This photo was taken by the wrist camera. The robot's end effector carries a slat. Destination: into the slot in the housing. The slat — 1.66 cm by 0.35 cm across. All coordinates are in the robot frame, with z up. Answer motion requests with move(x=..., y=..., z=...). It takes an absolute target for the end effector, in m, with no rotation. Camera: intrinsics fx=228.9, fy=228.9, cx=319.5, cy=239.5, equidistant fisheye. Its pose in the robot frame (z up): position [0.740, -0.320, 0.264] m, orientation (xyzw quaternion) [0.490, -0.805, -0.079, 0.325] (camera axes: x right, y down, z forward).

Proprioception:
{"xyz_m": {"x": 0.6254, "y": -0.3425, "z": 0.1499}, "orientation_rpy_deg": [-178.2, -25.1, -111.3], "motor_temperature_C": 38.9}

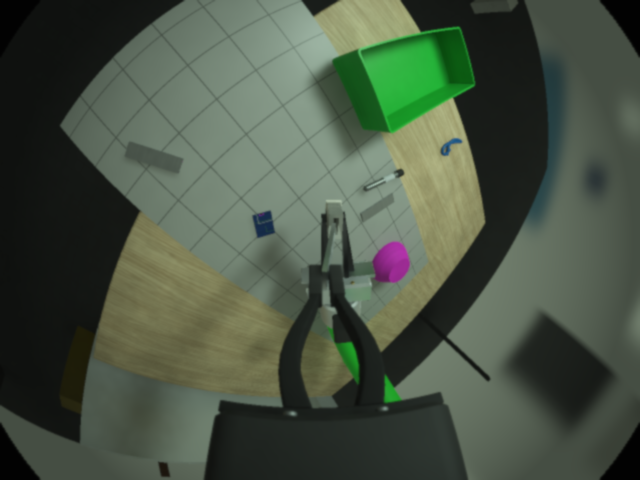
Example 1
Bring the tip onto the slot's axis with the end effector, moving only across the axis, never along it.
move(x=0.6251, y=-0.3449, z=0.1510)
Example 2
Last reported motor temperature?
38.9 C
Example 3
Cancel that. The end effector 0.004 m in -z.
move(x=0.6254, y=-0.3425, z=0.1459)
